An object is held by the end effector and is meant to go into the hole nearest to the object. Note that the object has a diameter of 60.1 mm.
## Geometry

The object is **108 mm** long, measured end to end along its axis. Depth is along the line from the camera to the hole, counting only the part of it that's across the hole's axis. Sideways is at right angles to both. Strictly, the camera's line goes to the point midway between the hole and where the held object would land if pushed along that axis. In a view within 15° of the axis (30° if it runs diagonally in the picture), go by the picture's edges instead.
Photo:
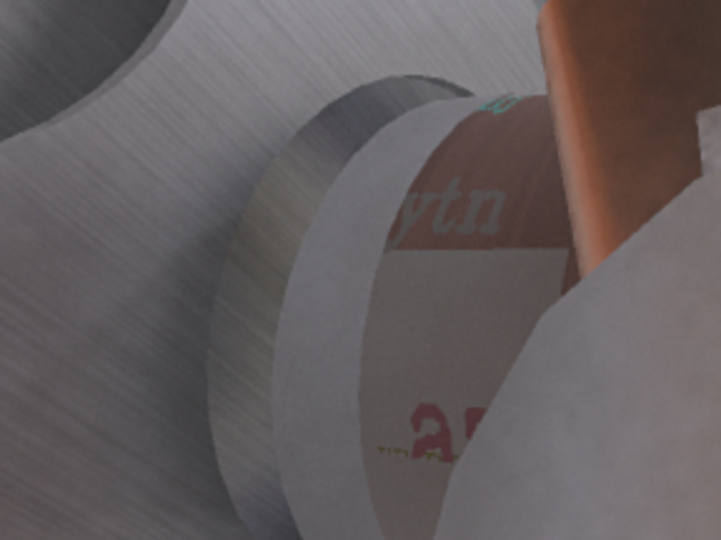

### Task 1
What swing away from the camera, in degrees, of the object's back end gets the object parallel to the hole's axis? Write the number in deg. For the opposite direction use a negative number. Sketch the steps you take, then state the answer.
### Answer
Leading end at x=453, y=329
10 mm back along its center line: x=514, y=332
If it were straight, that would be at x=514, y=331
The difference has a component of 0.3 px farther from the camera
At about 4.89 px/mm, that's 0.3 / 4.89 = 0.1 mm
Its back end leans asin(0.1 / 10) = 1° that way, so its leading end points closer to the camera
Answer: -1
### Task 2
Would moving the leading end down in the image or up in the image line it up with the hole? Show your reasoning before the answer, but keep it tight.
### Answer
Leading end at x=453, y=329, hole at x=418, y=310
Gap along the axis ≈ 9.3 mm
Pushed straight in, it lands at x=400, y=328
Its miss has a component of 18.5 px down in the image
Scale that way ≈ 7.88 px/mm
Offset = 18.5 / 7.88 = 2.3 mm
Answer: up
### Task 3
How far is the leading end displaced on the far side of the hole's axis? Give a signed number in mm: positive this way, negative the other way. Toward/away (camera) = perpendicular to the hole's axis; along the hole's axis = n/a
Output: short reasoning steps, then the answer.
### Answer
Leading end at x=453, y=329, hole at x=418, y=310
Gap along the axis ≈ 9.3 mm
Pushed straight in, it lands at x=400, y=328
Its miss has a component of 16.1 px closer to the camera
Scale that way ≈ 5.15 px/mm
Offset = 16.1 / 5.15 = 3.1 mm
Answer: -3.1
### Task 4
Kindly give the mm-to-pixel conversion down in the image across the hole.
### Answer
7.7
